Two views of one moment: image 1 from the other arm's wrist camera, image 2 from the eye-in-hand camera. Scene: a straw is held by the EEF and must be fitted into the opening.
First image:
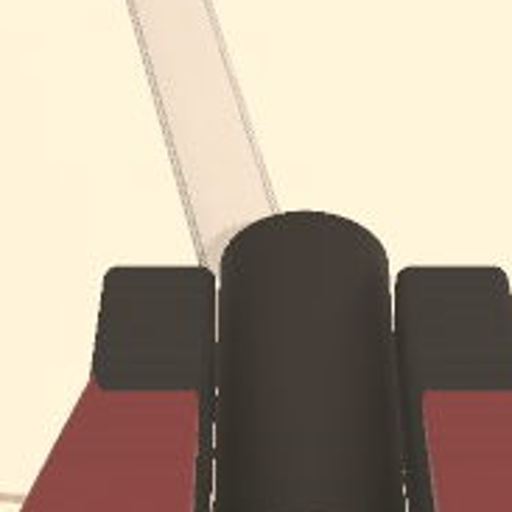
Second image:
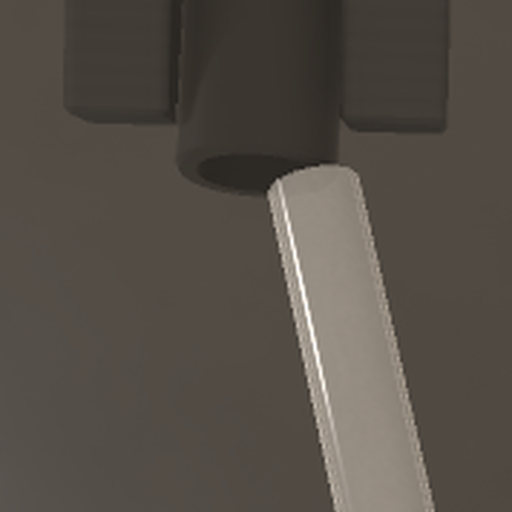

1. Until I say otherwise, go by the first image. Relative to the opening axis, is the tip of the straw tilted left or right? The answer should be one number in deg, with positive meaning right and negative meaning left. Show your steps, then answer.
Tip at (244, 251)
30 mm back along its center line: (172, 13)
If it were straight, that would be at (246, 26)
The difference has a component of 73.4 px left
At about 9.94 px/mm, that's 73.4 / 9.94 = 7.4 mm
Its rear end leans asin(7.4 / 30) = 14° that way, so its tip points right
=> 14

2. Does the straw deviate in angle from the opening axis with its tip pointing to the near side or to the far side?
far side

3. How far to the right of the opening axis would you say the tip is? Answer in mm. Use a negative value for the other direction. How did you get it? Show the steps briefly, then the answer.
Tip at (244, 251), opening at (304, 265)
Gap along the axis ≈ 1.2 mm
Pushed straight in, it lands at (243, 261)
Its miss has a component of 60.4 px left
Scale that way ≈ 11.4 px/mm
Offset = 60.4 / 11.4 = 5.3 mm
=> -5.3

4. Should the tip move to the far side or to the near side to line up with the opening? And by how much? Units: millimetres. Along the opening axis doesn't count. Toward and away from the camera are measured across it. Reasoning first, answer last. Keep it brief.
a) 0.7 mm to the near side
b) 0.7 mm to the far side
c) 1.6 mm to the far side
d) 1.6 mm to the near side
The first image: tip at (244, 251), opening at (304, 265)
The second image: tip at (313, 185), opening at (256, 173)
Let g be the gap along the axis, d the offset away from the first image's camera, and s the offset to the right in the first image
s ≈ -5.3 mm
In the first image it looks 1.4 mm out along the axis: 0.75 g - 0.66 d - 0.01 s = 1.4
In the second image it looks 0.8 mm out along the axis: 0.95 g + 0.31 d + 0.03 s = 0.8
Solving: g = 1.2 mm, d = -0.7 mm
=> b
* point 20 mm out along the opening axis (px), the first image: (300, 107)
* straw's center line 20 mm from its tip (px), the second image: (358, 391)
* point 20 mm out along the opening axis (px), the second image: (245, 388)
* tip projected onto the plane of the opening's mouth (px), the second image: (314, 173)

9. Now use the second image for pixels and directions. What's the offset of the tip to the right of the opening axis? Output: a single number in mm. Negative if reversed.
5.2

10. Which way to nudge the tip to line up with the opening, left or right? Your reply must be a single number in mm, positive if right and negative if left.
-5.2
